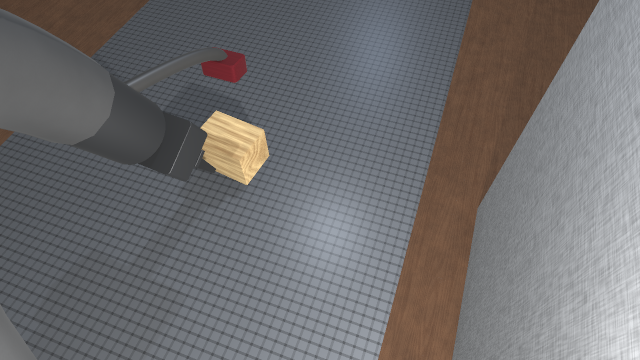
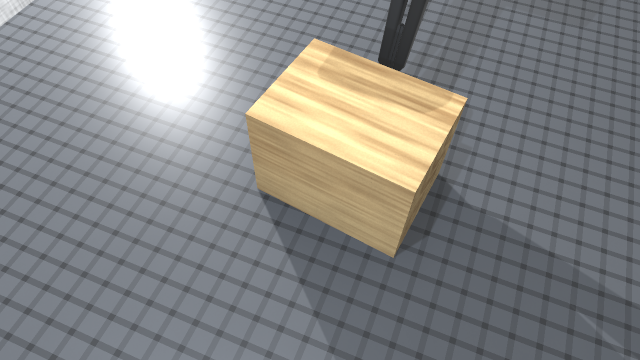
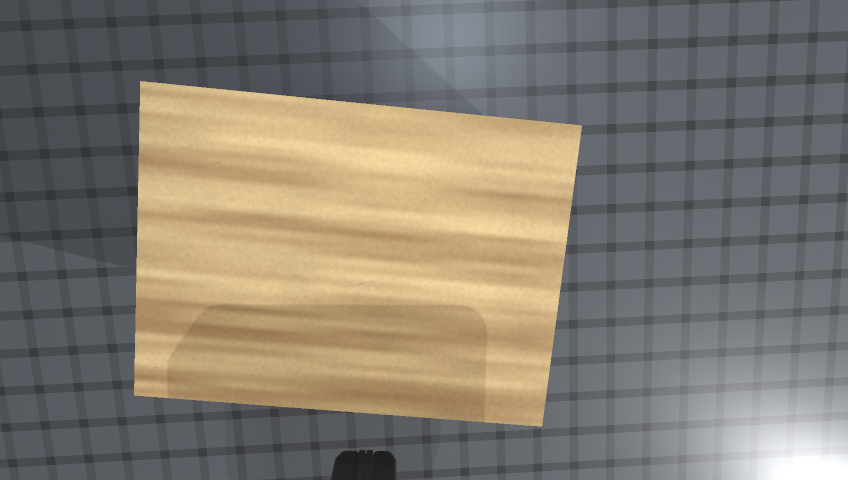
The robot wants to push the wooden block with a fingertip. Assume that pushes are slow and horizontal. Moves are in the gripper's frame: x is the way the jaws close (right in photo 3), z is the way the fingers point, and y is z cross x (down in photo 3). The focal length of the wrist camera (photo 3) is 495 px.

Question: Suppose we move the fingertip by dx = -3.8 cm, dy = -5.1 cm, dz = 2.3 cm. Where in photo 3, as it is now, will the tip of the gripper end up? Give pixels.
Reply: (197, 221)

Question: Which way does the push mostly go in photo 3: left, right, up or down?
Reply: up

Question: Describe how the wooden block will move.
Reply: It slides, and turns clockwise by about 35° (seen from above).

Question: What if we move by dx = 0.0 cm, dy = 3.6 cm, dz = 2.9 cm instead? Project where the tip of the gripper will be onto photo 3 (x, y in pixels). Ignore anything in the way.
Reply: (376, 446)

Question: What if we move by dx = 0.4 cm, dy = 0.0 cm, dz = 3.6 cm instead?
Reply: (389, 351)

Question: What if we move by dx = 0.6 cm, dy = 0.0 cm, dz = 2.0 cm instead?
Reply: (393, 393)

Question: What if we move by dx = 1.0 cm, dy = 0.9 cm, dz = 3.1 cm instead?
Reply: (409, 386)

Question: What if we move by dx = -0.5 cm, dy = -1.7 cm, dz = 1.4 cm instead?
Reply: (350, 363)
